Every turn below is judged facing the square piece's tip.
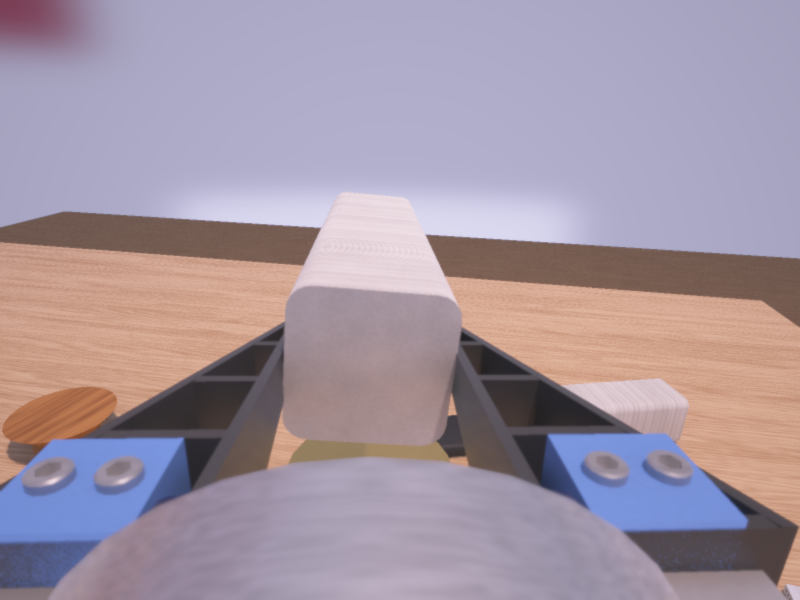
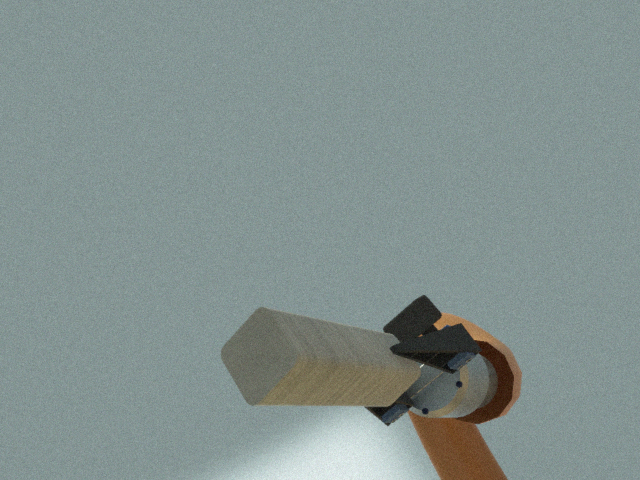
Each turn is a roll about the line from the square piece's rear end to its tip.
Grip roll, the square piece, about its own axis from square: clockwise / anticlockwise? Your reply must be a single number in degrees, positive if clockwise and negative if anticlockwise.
-4
